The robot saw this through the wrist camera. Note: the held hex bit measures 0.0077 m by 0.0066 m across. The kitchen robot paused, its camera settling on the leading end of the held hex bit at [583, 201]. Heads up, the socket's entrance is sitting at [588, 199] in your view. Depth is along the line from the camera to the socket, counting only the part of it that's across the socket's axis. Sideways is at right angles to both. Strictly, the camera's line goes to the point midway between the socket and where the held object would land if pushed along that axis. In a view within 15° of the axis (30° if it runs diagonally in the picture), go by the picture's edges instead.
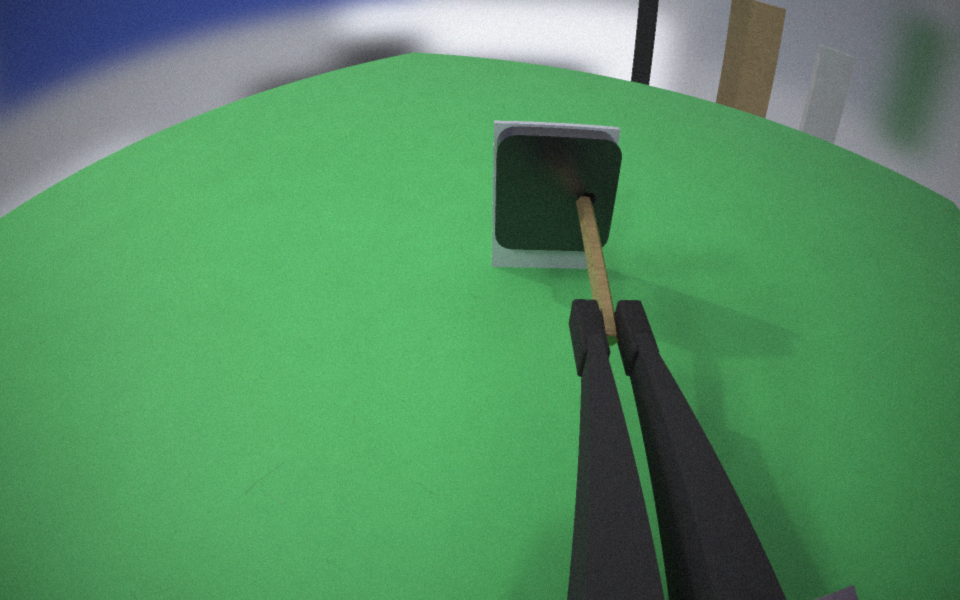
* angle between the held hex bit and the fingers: 9°
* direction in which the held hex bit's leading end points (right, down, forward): [0.05, -0.75, 0.66]
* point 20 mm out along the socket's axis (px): [595, 219]
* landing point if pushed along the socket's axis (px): [582, 198]
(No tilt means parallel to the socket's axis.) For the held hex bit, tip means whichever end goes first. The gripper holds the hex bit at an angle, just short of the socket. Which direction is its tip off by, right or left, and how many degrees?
Right, 5 degrees
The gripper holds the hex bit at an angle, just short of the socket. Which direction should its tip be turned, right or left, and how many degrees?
Left, 5 degrees
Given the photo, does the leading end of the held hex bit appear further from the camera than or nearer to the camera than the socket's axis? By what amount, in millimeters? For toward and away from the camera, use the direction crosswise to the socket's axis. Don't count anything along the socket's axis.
nearer, 1.5 mm
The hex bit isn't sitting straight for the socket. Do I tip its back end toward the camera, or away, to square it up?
Toward
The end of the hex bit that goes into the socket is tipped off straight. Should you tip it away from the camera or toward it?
away
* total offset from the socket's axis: 2.7 mm
